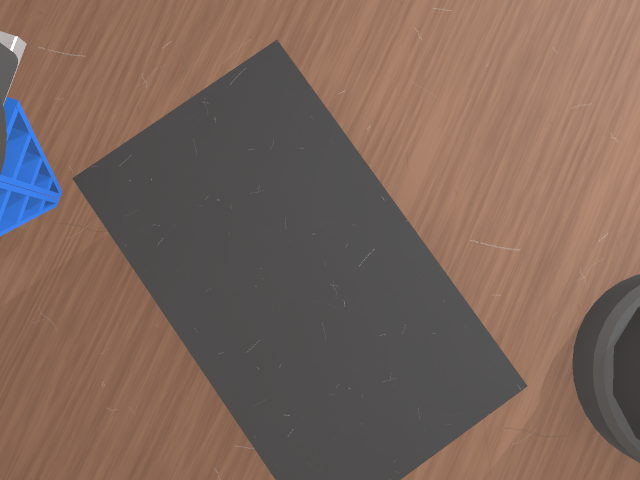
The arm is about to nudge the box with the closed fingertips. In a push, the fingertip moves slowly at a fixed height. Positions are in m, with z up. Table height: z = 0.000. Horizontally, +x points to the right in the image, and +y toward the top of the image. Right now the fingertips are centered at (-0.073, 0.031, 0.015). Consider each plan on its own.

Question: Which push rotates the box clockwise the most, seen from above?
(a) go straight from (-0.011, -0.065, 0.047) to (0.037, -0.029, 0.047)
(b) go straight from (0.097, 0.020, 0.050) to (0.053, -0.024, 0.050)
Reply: (b)

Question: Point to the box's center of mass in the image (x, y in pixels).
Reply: (300, 279)
